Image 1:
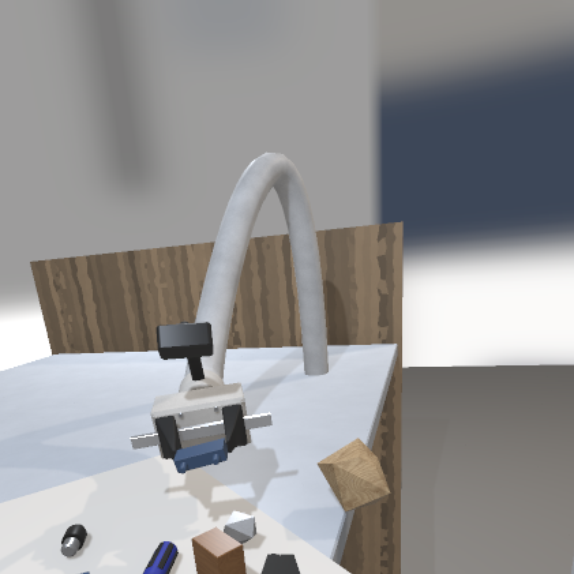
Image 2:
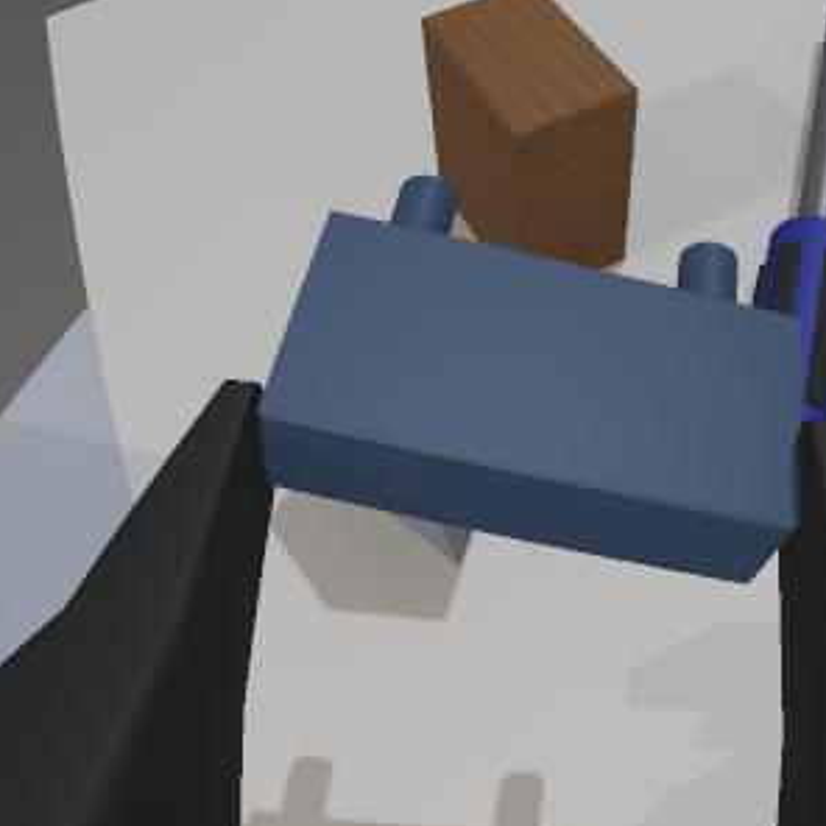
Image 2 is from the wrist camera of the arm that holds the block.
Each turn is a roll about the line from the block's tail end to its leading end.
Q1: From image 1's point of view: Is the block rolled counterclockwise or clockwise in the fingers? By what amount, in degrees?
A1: counterclockwise, 7°
